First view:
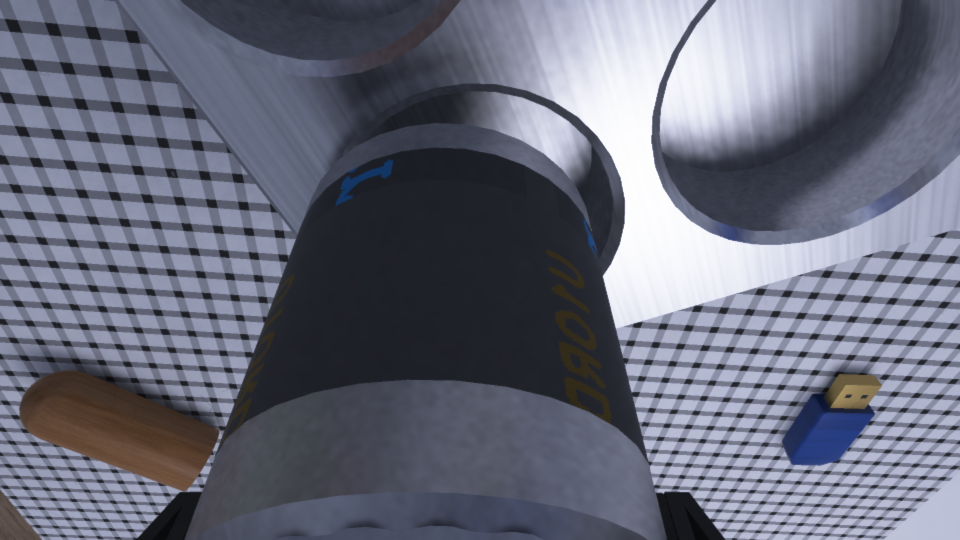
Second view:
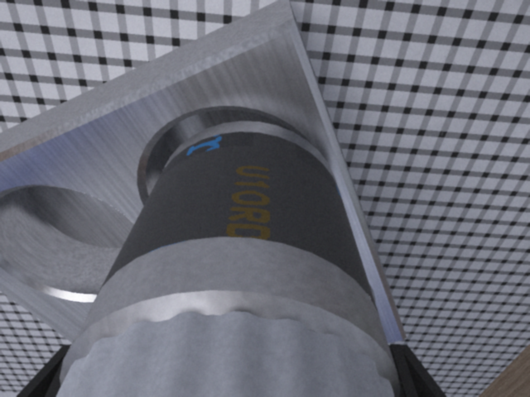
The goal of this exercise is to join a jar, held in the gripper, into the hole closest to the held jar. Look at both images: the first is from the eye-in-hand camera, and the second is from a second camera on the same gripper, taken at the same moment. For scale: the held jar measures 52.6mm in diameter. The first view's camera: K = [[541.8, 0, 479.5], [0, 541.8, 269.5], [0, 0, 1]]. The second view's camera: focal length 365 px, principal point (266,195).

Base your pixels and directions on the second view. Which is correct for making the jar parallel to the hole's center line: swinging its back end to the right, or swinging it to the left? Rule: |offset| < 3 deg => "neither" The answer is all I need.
neither

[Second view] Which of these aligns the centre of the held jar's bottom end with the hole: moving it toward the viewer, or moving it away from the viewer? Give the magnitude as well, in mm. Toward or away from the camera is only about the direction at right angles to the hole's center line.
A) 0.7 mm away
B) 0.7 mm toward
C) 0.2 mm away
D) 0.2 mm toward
A

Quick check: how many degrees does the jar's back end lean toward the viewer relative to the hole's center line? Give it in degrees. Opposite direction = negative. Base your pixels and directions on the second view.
6

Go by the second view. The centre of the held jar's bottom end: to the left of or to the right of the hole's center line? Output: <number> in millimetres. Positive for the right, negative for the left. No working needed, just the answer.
5.1

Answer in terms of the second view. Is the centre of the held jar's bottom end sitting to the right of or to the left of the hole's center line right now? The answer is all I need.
Right
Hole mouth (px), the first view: (476,230)
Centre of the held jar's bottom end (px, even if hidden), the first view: (449,243)
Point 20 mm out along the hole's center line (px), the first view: (476,296)
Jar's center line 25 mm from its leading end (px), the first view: (444,347)
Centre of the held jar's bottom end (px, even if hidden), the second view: (248,202)
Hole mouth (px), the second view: (232,193)
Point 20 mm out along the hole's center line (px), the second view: (227,239)
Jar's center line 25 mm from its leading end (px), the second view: (244,259)
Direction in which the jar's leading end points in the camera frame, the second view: [0.01, -0.53, 0.85]
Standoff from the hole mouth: 4.4 mm
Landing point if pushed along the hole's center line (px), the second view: (249,193)
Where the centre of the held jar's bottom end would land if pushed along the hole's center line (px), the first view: (450,230)
